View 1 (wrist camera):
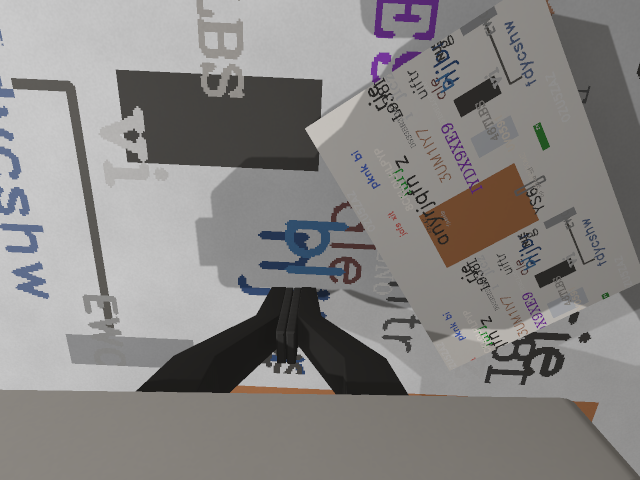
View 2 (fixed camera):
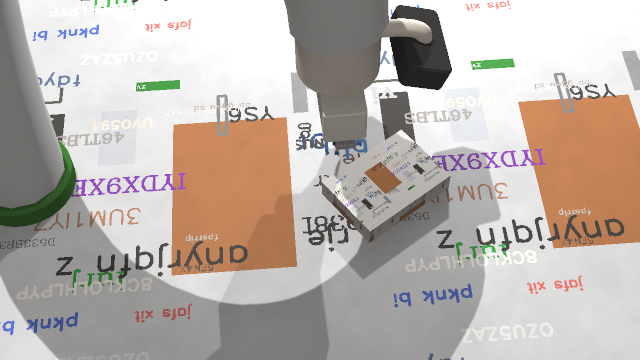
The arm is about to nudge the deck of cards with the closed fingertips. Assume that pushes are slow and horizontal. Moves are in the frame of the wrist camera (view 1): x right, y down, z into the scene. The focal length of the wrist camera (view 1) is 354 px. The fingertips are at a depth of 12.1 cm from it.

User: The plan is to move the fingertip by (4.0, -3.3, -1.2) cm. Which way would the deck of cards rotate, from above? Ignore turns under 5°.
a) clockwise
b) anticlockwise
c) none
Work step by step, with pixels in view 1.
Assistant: The push goes from (294, 300) to (421, 201).
In view 1, it goes mostly right.
The center of mass is at (473, 202).
The push's line passes above the center of mass.
Pushing right, above the center of mass, turns it clockwise.
Answer: a
